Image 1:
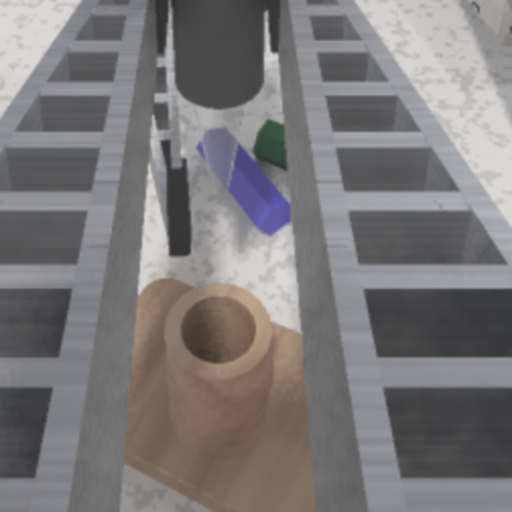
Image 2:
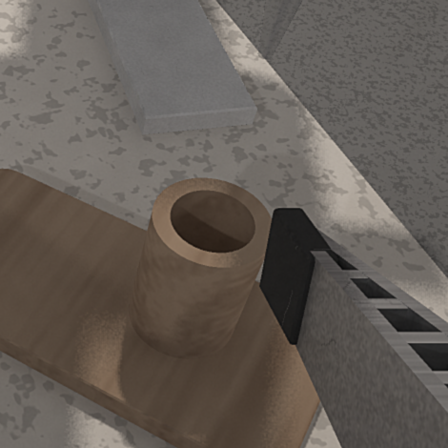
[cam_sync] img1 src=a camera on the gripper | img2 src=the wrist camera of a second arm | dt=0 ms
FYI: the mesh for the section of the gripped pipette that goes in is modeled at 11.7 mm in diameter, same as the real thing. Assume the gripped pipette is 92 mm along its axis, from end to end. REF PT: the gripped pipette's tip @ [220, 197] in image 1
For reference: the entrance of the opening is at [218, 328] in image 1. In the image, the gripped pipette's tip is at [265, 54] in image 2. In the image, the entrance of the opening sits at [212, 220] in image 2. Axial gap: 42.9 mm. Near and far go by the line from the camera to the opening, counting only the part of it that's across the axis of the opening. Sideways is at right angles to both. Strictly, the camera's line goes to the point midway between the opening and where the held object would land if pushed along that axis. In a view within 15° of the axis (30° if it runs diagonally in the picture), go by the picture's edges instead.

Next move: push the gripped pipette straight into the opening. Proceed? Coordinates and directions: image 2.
Yes. It's lined up and straight, so push it straight in.
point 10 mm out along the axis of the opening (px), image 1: [217, 301]
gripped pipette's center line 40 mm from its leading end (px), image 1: [218, 47]
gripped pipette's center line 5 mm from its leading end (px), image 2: [273, 29]
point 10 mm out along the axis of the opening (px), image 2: [223, 186]
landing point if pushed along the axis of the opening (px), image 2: [208, 225]
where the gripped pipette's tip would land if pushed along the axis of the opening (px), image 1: [222, 323]
